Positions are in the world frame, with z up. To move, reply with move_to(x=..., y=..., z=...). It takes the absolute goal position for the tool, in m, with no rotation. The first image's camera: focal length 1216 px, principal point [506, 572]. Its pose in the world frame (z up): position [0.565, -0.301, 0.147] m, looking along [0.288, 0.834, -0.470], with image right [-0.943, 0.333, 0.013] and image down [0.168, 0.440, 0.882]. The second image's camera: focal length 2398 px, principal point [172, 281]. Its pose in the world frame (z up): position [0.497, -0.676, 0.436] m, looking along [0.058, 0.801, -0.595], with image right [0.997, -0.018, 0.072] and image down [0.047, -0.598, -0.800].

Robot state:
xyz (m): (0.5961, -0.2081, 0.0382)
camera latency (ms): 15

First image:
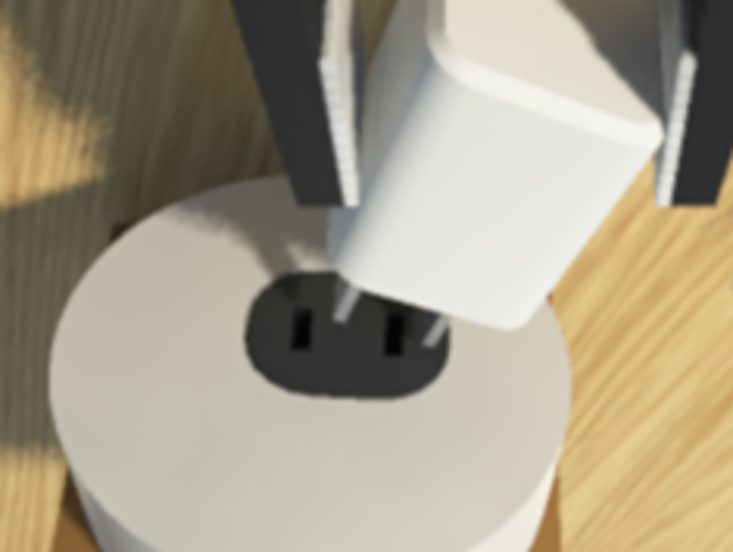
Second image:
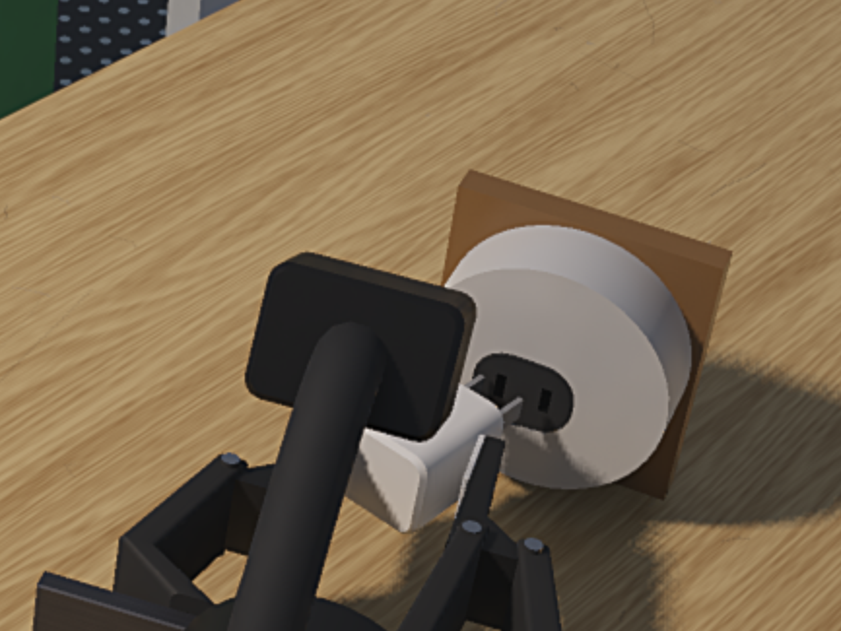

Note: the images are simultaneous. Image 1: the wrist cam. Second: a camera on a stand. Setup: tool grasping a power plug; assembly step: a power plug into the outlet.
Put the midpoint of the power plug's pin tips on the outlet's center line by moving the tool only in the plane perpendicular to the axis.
move_to(x=0.6004, y=-0.2102, z=0.0381)
